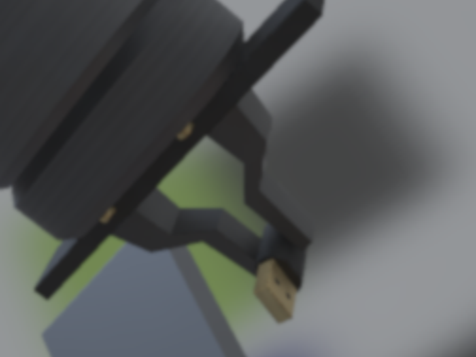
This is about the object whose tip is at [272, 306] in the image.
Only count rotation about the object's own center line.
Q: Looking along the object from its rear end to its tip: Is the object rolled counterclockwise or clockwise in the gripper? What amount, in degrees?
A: Counterclockwise, 15°

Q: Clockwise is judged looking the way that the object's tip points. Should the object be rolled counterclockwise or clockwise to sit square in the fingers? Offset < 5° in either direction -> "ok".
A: Clockwise

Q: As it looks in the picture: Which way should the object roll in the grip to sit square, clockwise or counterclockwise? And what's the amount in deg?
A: Counterclockwise, 15°
